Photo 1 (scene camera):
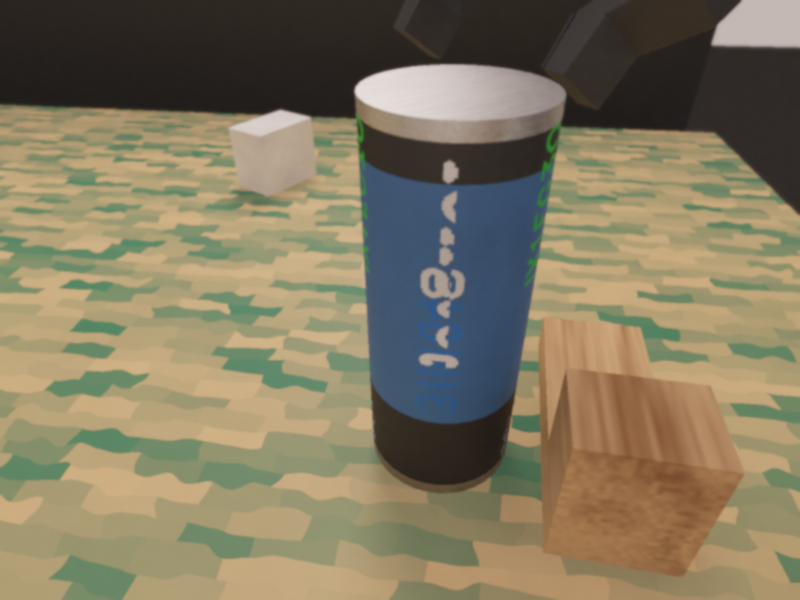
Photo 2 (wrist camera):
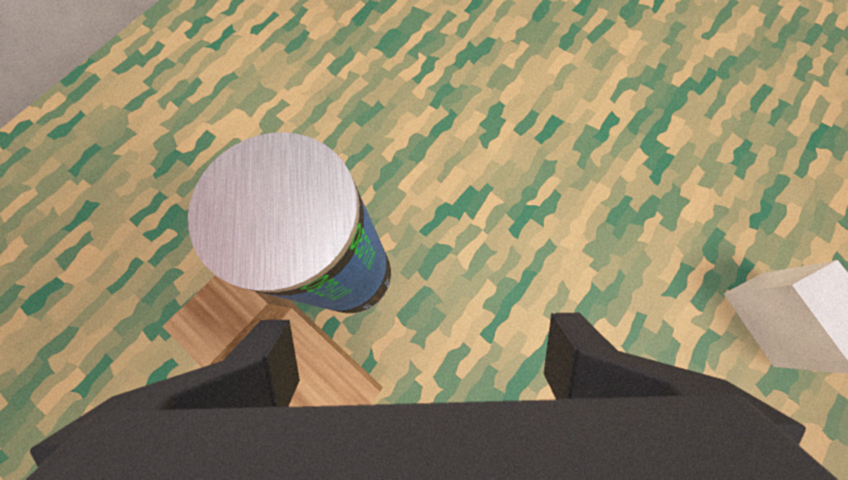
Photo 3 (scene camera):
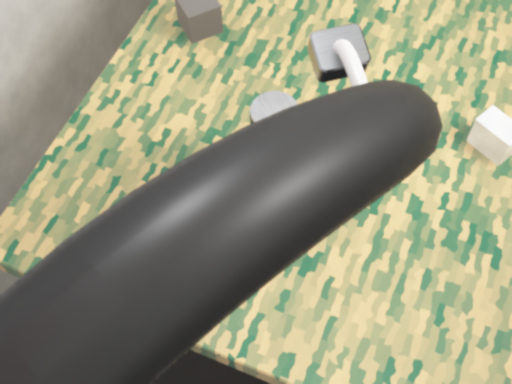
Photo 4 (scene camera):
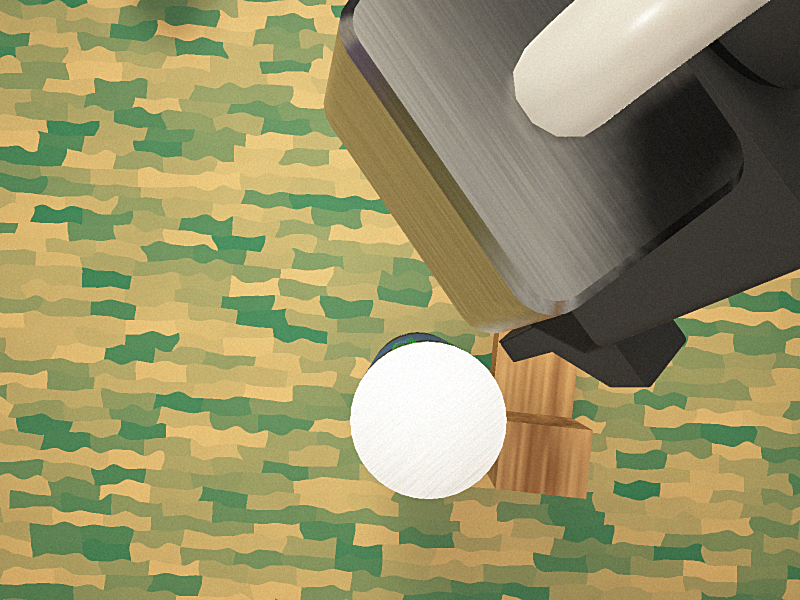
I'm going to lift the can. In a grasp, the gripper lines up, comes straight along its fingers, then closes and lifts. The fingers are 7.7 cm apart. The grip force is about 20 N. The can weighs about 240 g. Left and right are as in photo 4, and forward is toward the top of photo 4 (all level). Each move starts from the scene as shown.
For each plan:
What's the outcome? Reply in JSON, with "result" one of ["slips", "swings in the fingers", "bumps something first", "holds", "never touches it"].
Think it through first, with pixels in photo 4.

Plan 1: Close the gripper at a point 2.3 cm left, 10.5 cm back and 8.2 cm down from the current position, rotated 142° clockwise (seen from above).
Open fingertips: (315, 454) and (468, 498)
Their height above the table: 4.5 cm
Way in: clear.
Between the pads: nothing. They close 1.1 cm to the side of it.
Answer: {"result": "never touches it"}

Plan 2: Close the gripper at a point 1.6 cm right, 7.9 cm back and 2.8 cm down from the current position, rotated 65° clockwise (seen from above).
Open fingertips: (439, 531) and (535, 361)
Their height above the table: 9.9 cm
Way in: clear.
The fingers overlap it by 1.0 cm from their tips.
They meet a corner or a slope.
That's too steep for friction to hold.
Answer: {"result": "slips"}
